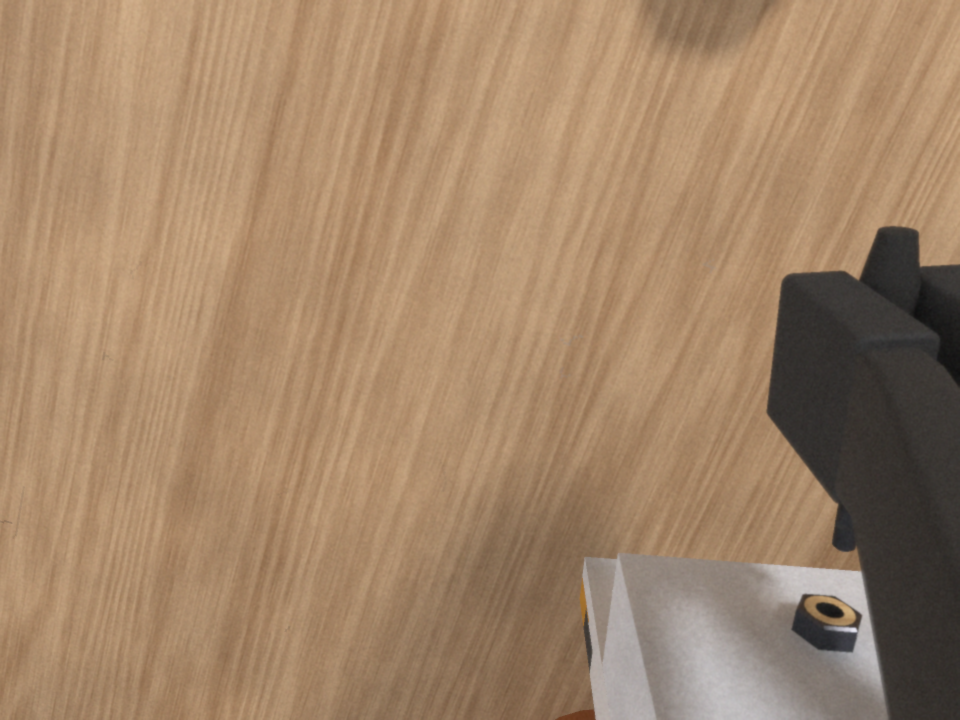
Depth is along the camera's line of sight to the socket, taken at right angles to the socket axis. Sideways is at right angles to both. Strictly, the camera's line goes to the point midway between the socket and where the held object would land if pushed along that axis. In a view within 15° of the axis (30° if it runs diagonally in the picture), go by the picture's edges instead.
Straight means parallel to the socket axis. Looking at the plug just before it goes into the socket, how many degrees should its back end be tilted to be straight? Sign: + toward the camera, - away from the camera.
-8°

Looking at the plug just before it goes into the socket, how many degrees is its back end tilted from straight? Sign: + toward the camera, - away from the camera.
+8°

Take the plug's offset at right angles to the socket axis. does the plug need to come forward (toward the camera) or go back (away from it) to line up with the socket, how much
forward, 5 mm

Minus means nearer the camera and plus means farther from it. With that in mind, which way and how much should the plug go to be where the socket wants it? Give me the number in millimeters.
-5 mm

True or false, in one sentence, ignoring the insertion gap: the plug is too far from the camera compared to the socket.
True, it is too far from the camera.

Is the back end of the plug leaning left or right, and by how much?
Left, 3°
